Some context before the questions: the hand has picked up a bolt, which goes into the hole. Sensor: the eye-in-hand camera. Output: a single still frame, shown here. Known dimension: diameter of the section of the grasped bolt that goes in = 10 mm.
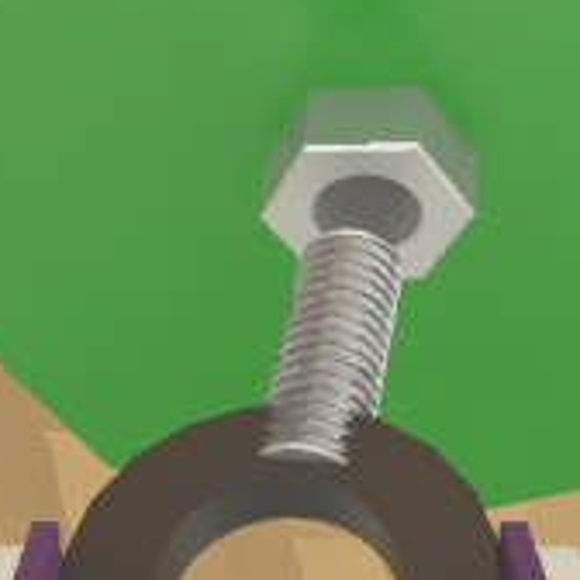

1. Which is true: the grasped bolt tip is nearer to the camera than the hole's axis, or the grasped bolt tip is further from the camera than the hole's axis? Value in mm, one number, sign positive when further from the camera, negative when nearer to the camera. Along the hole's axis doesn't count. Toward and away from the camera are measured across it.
-3.1
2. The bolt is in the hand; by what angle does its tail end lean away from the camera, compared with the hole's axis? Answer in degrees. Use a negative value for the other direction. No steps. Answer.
0.5
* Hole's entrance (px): (366, 218)
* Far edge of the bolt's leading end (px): (351, 295)
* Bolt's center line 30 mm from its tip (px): (294, 530)
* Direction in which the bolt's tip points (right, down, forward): [0.19, -0.81, 0.55]
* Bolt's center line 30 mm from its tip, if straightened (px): (334, 533)
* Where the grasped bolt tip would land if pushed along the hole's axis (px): (357, 195)
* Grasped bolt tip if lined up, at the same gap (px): (362, 284)
